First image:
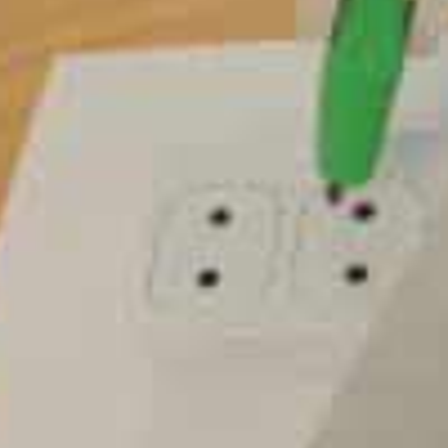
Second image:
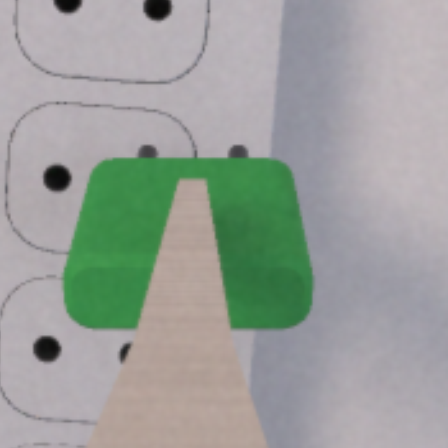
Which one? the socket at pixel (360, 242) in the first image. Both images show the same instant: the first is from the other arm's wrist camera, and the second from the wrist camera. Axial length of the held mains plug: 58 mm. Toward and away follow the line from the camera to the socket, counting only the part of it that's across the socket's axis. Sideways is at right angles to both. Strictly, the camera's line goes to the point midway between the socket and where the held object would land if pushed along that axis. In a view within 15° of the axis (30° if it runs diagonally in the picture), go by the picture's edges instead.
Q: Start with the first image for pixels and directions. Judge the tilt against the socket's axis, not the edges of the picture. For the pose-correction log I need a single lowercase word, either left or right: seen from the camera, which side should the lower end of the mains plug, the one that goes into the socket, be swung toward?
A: right
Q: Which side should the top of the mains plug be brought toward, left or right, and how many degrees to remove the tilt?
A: Left, 19°
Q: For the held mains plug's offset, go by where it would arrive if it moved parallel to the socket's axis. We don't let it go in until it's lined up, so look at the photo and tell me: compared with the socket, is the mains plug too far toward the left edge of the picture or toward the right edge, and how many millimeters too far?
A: Toward the left edge, 0.9 mm
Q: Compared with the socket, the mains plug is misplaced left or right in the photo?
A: Left
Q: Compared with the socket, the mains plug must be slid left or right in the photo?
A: Right
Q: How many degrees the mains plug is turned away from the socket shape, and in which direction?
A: 5° counterclockwise
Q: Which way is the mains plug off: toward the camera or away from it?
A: Away from the camera, 20.9 mm.
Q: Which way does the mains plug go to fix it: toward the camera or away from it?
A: Toward the camera, 20.9 mm.
